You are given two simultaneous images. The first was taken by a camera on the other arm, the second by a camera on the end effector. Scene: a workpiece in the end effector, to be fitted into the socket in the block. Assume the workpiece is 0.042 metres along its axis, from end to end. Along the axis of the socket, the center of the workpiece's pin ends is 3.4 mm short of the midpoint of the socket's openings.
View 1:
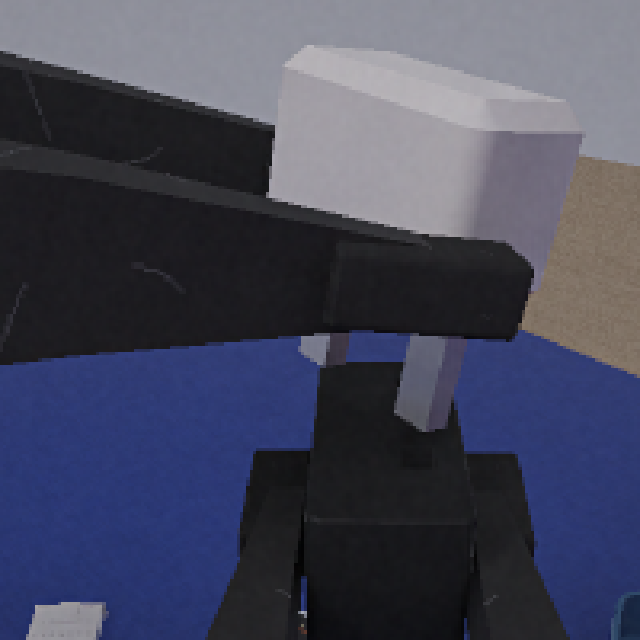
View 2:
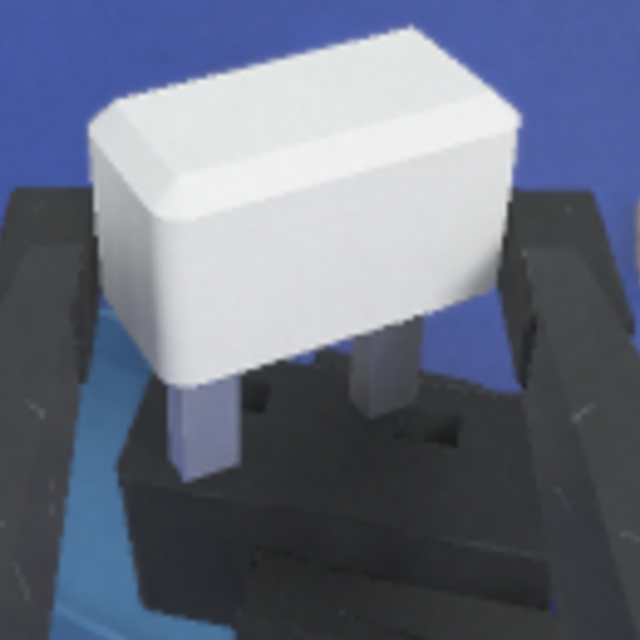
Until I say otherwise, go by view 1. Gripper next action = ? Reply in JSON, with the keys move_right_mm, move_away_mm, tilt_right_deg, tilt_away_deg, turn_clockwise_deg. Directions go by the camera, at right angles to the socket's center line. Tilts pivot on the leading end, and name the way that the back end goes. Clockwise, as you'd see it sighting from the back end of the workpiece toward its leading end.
{"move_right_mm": 7.0, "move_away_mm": -2.5, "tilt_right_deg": -9, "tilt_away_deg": -1, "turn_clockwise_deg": 40}
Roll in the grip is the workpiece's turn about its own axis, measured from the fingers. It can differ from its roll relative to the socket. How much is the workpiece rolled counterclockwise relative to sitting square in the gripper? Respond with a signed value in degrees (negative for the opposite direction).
27
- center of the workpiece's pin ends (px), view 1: (367, 390)
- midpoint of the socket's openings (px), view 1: (414, 420)
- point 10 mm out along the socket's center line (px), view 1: (418, 354)
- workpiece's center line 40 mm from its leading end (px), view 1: (427, 89)
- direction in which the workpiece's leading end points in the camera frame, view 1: [-0.14, 0.82, 0.55]
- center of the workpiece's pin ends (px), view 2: (295, 433)
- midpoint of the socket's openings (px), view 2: (332, 409)
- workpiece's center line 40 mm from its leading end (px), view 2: (303, 114)
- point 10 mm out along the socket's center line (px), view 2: (333, 352)
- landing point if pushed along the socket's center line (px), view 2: (295, 452)
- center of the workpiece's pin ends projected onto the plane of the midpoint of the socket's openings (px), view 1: (367, 411)
